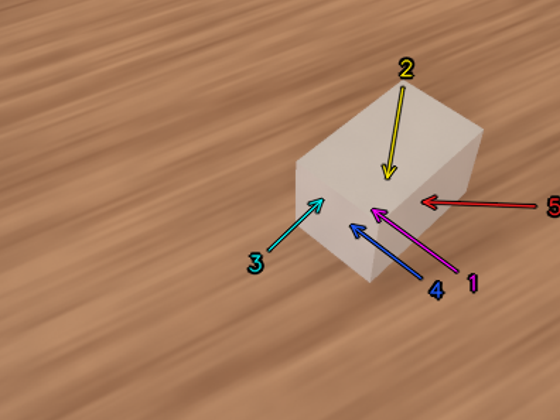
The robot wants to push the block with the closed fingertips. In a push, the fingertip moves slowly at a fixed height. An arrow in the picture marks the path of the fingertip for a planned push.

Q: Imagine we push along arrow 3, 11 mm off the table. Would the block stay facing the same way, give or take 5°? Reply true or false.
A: false
